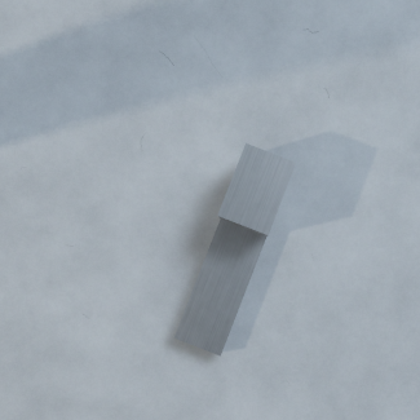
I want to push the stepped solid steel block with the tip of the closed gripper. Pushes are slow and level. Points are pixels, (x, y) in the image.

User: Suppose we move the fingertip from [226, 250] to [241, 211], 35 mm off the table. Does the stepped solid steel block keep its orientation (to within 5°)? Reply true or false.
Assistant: true
